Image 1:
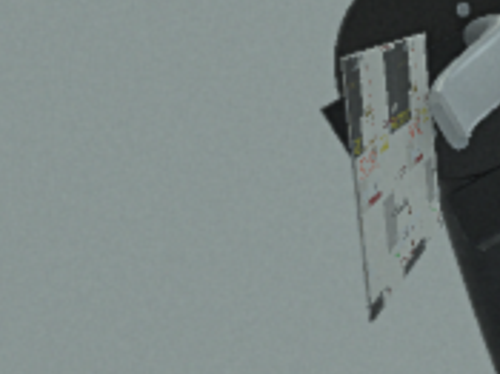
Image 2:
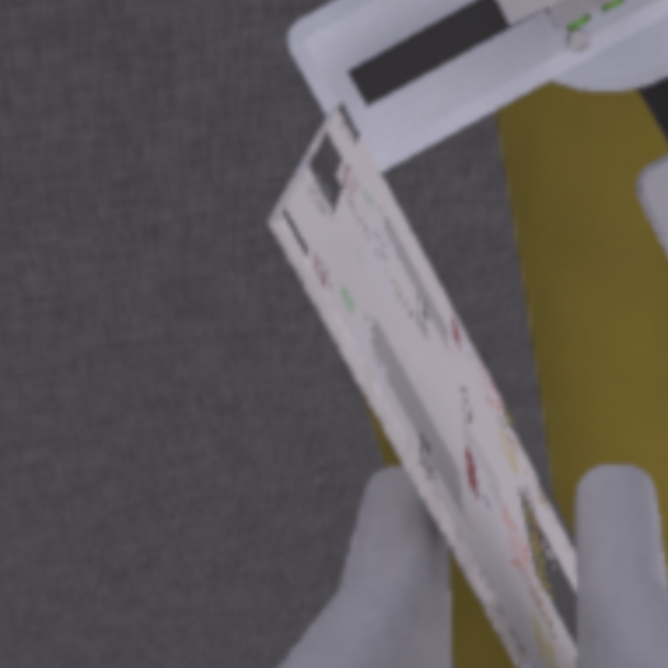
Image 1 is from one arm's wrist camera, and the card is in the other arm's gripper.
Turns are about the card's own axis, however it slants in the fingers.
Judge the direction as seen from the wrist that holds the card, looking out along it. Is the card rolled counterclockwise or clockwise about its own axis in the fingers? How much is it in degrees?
counterclockwise, 26 degrees
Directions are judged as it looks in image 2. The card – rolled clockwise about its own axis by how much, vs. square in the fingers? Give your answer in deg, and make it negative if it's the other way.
-26
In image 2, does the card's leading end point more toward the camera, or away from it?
away
